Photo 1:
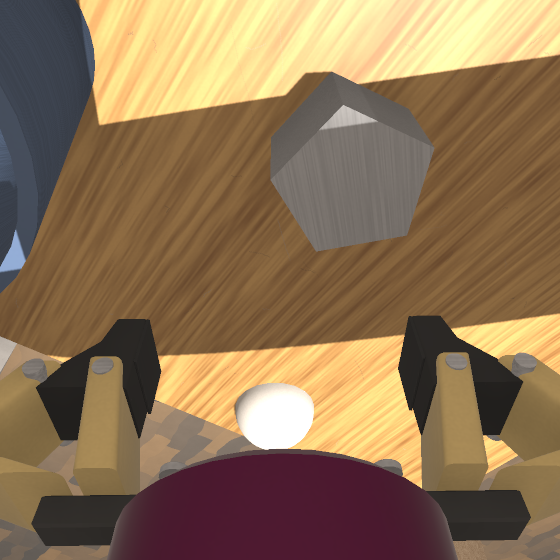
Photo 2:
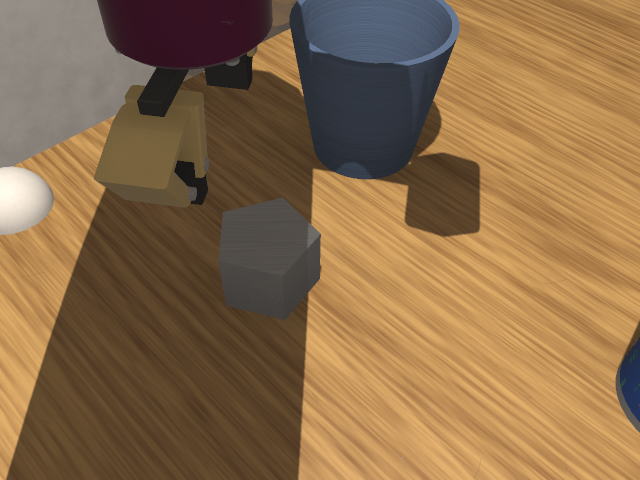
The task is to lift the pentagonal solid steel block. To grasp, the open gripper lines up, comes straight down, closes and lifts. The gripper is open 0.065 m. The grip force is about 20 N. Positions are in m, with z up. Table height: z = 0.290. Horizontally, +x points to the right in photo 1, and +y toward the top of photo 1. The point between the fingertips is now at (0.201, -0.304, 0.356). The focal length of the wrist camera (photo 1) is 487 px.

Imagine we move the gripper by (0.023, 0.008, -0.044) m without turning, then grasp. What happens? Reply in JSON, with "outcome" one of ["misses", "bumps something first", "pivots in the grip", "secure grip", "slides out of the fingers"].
{"outcome": "secure grip"}

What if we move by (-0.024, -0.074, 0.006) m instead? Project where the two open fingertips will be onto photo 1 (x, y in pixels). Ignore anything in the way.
(114, 512) and (303, 509)
